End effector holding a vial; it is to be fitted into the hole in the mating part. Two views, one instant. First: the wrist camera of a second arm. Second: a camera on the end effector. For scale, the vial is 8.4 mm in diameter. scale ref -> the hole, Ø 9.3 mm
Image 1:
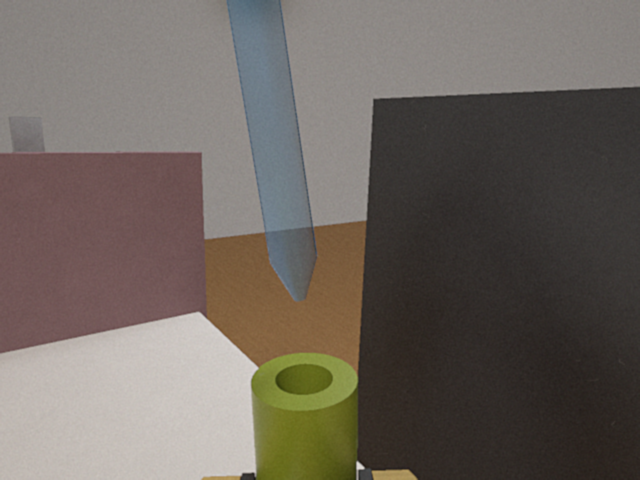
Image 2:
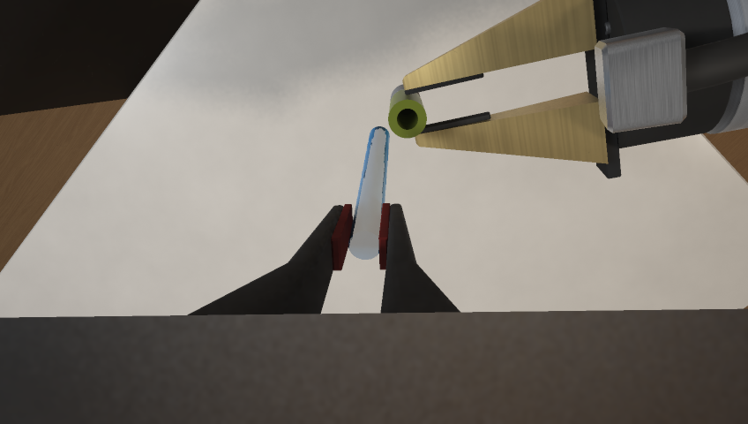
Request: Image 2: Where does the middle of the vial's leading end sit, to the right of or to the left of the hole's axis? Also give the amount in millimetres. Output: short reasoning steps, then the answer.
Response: Tip at (380, 130), hole at (407, 119)
Gap along the axis ≈ 8.7 mm
Pushed straight in, it lands at (380, 127)
Its miss has a component of 26.4 px to the left
Scale that way ≈ 2.27 px/mm
Offset = 26.4 / 2.27 = 11.6 mm
Answer: 11.6 mm left
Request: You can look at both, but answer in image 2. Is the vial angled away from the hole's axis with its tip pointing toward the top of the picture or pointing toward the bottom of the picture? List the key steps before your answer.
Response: Tip at (380, 130)
50 mm back along its center line: (374, 176)
If it were straight, that would be at (374, 158)
The difference has a component of 18.2 px toward the bottom of the picture
At about 2.93 px/mm, that's 18.2 / 2.93 = 6.2 mm
Its back end leans asin(6.2 / 50) = 7° that way, so its tip points toward the top of the picture
Answer: up
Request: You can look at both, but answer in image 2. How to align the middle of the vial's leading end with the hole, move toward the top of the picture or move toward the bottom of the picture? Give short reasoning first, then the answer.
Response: Tip at (380, 130), hole at (407, 119)
Gap along the axis ≈ 8.7 mm
Pushed straight in, it lands at (380, 127)
Its miss has a component of 8.1 px toward the bottom of the picture
Scale that way ≈ 2.28 px/mm
Offset = 8.1 / 2.28 = 3.6 mm
Answer: up
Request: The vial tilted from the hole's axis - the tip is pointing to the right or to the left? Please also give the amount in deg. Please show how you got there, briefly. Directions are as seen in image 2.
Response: Tip at (380, 130)
50 mm back along its center line: (374, 176)
If it were straight, that would be at (374, 158)
The difference has a component of 0.9 px to the left
At about 3.0 px/mm, that's 0.9 / 3.0 = 0.3 mm
Its back end leans asin(0.3 / 50) = 0° that way
Answer: 0 deg
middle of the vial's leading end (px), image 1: (300, 299)
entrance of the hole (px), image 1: (304, 378)
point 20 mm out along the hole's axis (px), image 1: (300, 257)
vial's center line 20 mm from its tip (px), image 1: (282, 189)
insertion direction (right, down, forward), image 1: [0.02, 0.97, 0.24]
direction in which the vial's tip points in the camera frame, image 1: [0.14, 0.97, 0.21]
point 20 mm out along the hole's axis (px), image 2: (408, 127)
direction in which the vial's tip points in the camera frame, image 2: [0.05, -0.45, 0.89]
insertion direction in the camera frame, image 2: [0.05, -0.34, 0.94]
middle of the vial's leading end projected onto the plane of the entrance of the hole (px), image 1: (301, 343)
